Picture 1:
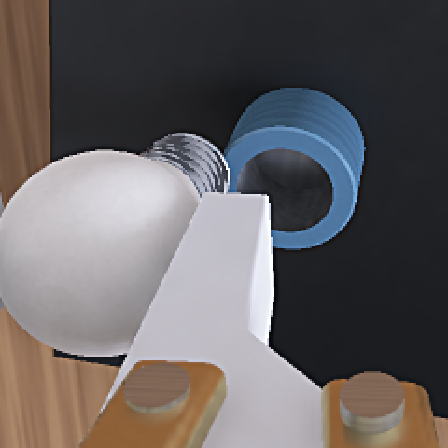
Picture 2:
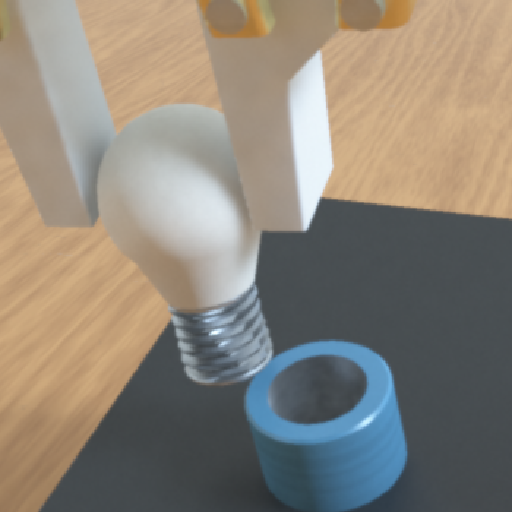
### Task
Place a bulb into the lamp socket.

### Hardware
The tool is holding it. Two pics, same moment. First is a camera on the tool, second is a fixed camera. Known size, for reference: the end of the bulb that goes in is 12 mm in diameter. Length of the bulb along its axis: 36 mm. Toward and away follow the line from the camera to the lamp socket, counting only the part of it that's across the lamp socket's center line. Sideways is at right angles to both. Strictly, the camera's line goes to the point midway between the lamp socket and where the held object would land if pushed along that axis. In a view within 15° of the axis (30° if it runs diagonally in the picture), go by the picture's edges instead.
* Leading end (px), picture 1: [188, 173]
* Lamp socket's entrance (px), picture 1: [285, 191]
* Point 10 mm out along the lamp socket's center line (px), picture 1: [272, 231]
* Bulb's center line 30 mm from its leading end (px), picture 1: [86, 270]
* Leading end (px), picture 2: [230, 363]
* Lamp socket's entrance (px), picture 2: [317, 389]
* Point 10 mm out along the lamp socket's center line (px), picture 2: [302, 330]
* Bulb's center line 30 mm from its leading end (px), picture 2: [174, 158]
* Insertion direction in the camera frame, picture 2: [0.21, 0.73, 0.65]
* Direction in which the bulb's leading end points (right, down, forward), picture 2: [0.23, 0.83, 0.50]
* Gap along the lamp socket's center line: 1 mm
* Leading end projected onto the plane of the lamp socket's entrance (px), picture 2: [232, 370]
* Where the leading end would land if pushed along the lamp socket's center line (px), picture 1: [190, 169]
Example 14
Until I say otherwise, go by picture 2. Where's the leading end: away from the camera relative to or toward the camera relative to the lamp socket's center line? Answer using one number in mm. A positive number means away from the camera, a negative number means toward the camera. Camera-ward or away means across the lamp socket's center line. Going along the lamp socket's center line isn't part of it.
8
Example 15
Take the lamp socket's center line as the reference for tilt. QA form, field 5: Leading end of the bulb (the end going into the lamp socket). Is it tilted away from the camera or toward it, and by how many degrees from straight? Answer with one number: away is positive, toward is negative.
-11°
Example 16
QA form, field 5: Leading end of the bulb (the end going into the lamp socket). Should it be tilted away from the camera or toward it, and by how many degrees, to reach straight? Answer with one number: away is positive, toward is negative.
11°
